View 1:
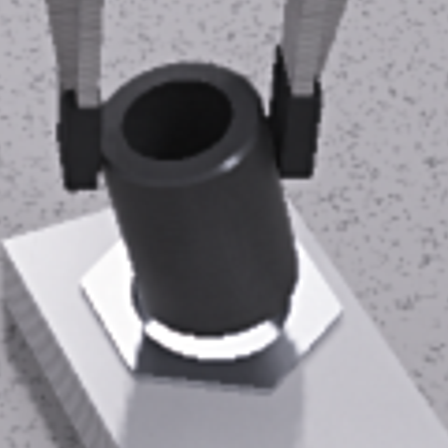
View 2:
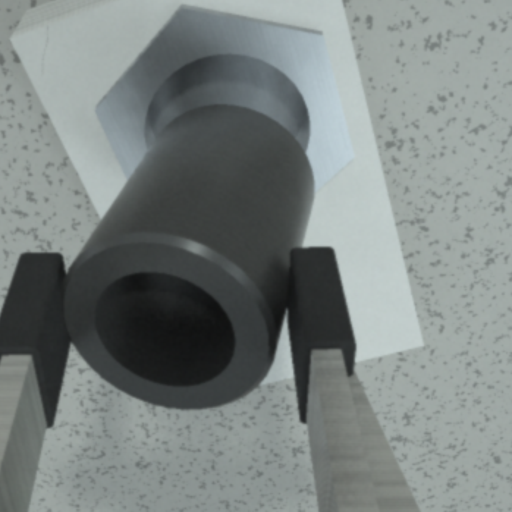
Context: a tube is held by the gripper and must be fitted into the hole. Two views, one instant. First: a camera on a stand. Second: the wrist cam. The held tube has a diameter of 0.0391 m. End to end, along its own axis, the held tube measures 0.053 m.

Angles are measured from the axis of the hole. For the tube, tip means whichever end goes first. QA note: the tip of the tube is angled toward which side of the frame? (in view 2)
Right
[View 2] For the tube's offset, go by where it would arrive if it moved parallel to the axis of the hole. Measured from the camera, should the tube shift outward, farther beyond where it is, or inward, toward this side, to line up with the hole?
Inward
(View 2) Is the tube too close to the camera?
No.
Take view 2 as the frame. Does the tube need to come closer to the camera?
Yes.
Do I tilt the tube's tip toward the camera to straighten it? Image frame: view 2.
Yes.
